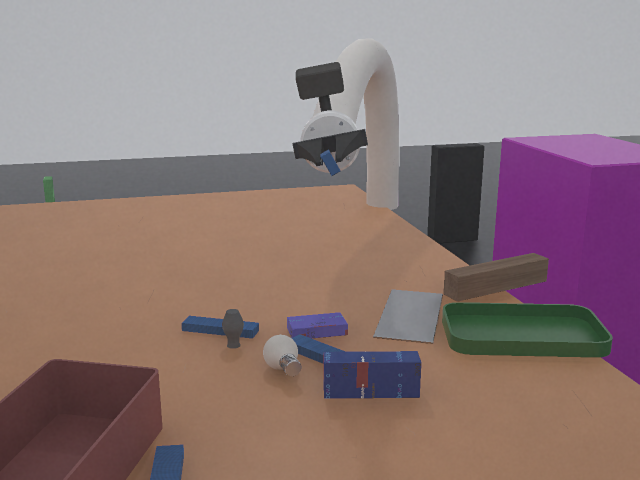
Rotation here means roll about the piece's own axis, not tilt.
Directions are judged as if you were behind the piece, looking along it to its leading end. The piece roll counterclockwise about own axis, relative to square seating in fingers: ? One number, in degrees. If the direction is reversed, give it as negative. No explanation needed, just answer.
-19
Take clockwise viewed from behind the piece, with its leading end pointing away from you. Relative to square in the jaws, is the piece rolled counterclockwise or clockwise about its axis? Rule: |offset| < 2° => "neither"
clockwise
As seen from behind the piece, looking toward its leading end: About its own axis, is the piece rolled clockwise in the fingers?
yes
